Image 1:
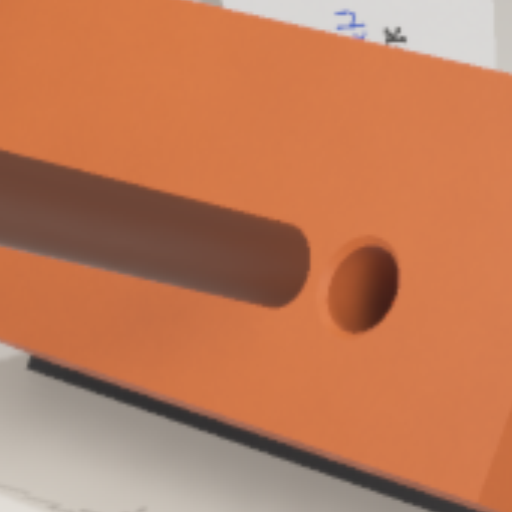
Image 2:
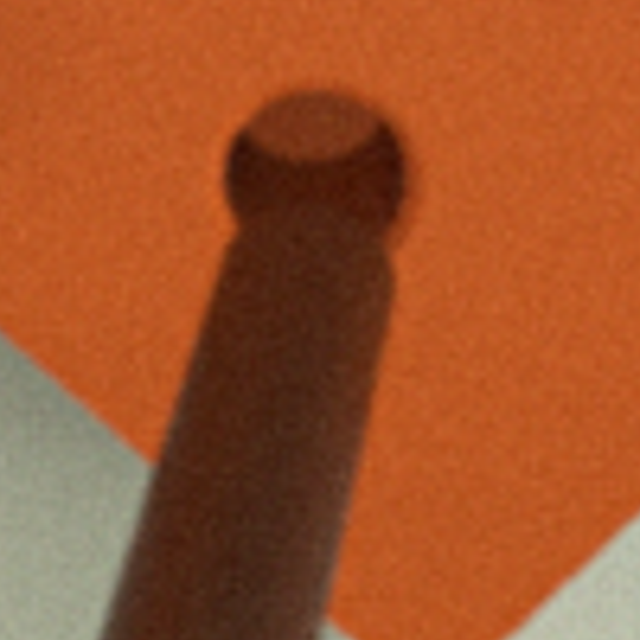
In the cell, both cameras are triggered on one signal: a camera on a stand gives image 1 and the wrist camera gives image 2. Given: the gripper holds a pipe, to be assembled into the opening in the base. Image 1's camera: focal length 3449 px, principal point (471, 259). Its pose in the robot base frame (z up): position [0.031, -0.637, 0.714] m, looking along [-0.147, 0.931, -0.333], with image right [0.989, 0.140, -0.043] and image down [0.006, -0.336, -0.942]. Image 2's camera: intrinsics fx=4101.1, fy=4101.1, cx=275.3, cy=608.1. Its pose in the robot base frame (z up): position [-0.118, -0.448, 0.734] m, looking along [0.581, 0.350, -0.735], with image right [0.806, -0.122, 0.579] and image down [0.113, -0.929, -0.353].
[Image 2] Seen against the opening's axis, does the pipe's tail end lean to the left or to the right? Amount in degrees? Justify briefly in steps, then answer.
Tip at (306, 285)
20 mm back along its center line: (248, 501)
If it were straight, that would be at (312, 464)
The difference has a component of 66.1 px to the left
At about 28.92 px/mm, that's 66.1 / 28.92 = 2.3 mm
Its tail end leans asin(2.3 / 20) = 7° that way, so its tip points to the right
=> left, 7°
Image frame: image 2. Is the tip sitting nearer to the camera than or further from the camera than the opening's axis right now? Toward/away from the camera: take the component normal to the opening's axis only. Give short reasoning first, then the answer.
Image 2: tip at (306, 285), opening at (314, 184)
Image 1: tip at (279, 265), opening at (358, 287)
Let g be the gap along the axis, d the offset away from image 2's camera, and s the offset to the right in image 2
s ≈ -0.5 mm
In image 2 it looks 3.9 mm out along the axis: 0.28 g + 0.96 d = 3.9
In image 1 it looks 6.5 mm out along the axis: 0.69 g - 0.57 d - 0.45 s = 6.5
Solving: g = 10.0 mm, d = 1.1 mm
=> further
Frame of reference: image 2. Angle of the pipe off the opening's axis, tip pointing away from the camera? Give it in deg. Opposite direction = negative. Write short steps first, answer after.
If it were straight, the pipe would be seen about 18° from end-on
It's seen about 23° from end-on
Its tail end leans 23 - 18 = 5° further from the camera, so its tip points nearer to the camera
=> -5
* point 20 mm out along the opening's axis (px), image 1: (197, 214)
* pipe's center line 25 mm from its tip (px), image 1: (45, 208)
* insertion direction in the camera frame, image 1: [0.60, 0.29, 0.74]
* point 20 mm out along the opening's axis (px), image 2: (321, 340)
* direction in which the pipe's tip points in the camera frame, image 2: [0.11, -0.45, 0.89]
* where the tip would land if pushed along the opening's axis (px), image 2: (304, 210)
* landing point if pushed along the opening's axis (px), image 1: (357, 300)
